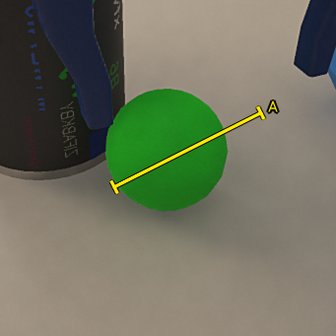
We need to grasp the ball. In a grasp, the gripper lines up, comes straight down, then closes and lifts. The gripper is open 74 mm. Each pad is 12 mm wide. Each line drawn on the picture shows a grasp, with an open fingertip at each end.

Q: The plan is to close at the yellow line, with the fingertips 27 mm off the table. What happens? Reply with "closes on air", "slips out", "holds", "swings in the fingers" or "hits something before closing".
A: holds
